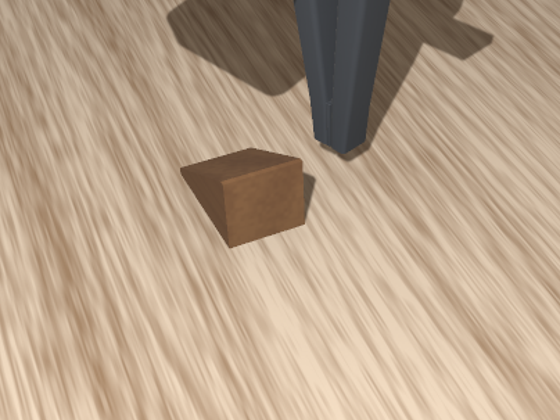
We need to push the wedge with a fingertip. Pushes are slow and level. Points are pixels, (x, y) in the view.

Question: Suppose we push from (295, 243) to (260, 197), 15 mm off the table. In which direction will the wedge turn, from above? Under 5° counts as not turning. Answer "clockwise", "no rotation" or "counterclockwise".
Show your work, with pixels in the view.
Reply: In the view, it goes mostly up.
The center of mass is at (246, 187). Projected to the push's height, it's at (245, 176).
The push's line passes through the center of mass.
Pushing up, through the center of mass, slides it with almost no turn.
Answer: no rotation
